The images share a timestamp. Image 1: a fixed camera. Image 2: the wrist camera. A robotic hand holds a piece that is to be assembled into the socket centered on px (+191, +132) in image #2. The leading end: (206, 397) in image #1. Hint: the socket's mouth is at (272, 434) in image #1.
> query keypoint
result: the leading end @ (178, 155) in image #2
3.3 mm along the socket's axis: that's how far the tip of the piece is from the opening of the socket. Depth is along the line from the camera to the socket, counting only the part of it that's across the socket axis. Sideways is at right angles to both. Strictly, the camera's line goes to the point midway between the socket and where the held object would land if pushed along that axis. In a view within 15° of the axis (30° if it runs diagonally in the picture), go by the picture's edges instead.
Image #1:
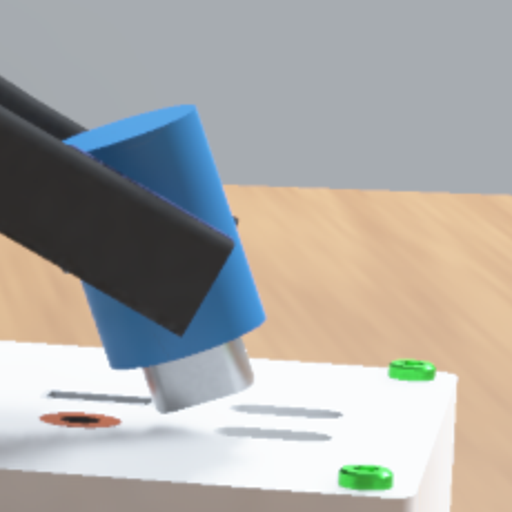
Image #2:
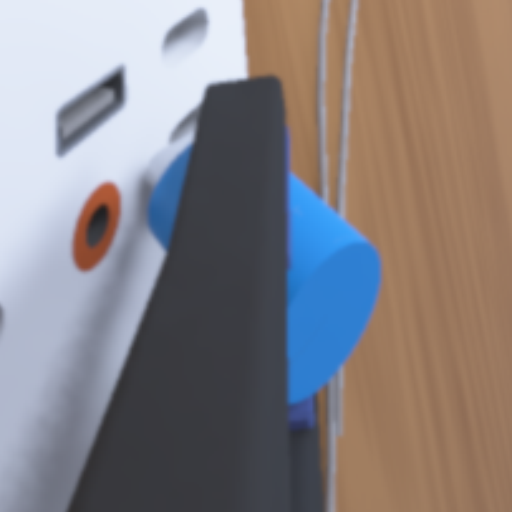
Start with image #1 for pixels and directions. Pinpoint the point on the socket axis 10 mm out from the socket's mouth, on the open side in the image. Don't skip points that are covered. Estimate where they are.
(277, 346)
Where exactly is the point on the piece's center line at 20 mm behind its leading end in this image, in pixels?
(151, 232)
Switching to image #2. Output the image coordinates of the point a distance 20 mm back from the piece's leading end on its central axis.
(261, 244)
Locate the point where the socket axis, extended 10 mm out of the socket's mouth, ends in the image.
(242, 147)
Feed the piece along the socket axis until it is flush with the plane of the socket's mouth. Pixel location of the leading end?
(161, 150)
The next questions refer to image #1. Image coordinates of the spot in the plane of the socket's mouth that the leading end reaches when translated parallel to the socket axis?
(205, 426)
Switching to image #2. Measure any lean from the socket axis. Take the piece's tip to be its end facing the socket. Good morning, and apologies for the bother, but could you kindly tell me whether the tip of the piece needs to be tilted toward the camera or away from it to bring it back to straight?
Toward
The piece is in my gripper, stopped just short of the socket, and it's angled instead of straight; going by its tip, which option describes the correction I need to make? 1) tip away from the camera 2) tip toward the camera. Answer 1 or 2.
2
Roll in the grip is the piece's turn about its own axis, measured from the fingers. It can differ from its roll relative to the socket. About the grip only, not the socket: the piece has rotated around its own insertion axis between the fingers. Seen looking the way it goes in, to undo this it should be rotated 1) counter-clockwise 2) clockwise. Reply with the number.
1
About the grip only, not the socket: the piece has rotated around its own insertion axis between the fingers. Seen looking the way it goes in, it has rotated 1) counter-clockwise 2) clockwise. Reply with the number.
2
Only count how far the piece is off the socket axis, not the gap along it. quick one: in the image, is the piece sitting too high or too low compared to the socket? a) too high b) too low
b
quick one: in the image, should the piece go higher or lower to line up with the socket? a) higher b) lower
a
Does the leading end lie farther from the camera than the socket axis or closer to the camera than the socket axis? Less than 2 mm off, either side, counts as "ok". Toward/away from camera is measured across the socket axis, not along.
closer
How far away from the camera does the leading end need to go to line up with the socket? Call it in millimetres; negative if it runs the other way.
7.3
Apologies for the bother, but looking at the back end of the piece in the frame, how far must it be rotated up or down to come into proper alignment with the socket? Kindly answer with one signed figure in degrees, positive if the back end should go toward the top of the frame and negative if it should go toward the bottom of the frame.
+17.4°
